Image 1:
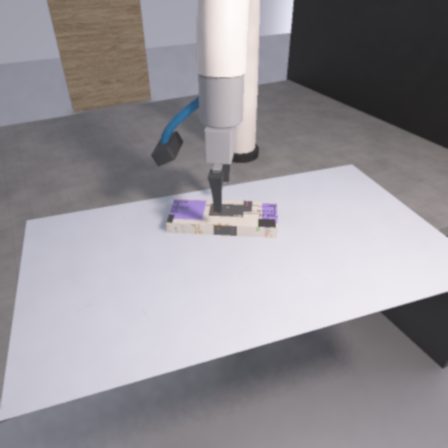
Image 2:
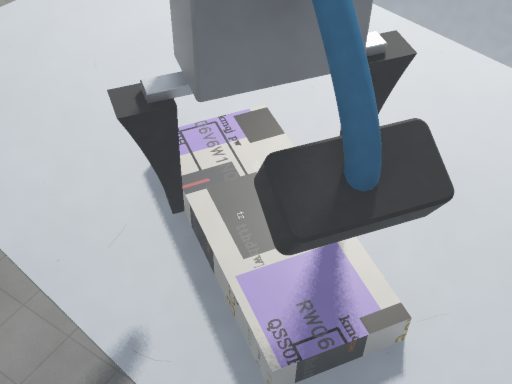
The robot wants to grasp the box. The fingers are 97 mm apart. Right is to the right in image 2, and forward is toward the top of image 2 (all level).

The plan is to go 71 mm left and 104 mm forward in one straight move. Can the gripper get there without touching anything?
Yes.
